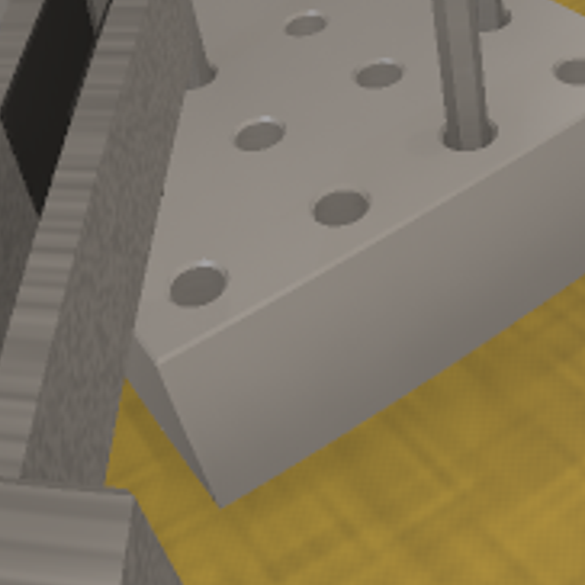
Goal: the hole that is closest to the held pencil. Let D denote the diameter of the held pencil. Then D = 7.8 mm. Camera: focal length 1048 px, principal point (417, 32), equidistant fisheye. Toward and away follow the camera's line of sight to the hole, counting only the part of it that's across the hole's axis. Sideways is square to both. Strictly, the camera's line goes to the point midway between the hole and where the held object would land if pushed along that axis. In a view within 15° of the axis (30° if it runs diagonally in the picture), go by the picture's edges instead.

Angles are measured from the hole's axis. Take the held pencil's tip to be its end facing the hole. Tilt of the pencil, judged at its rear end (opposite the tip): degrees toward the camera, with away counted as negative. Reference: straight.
10.7°
